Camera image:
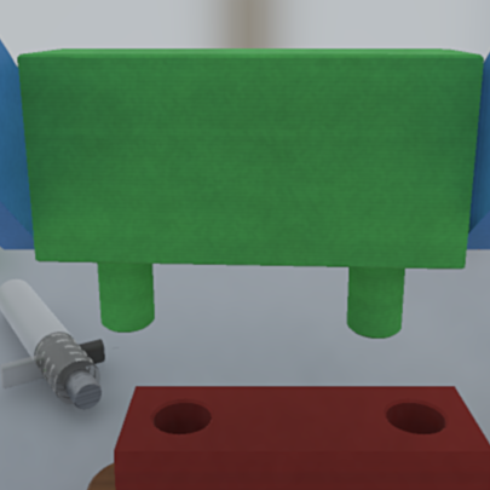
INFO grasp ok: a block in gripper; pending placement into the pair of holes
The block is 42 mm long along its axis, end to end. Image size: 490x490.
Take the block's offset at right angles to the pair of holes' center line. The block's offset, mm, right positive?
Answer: -8.1 mm
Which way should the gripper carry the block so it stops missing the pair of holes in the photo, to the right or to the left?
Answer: It should carry it to the right.
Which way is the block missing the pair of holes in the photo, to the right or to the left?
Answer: It's missing it to the left.
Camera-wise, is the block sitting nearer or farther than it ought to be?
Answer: nearer
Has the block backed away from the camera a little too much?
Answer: No
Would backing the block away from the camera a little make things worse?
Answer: No
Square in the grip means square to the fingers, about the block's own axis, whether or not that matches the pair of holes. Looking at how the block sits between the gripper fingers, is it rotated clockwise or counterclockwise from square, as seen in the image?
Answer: Clockwise
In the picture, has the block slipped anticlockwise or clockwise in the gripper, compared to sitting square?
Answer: clockwise
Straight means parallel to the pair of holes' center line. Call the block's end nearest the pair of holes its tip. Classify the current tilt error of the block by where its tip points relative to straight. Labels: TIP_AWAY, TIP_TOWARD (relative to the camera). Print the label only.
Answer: TIP_AWAY
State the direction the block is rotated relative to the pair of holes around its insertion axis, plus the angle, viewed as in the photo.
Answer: clockwise, 3°
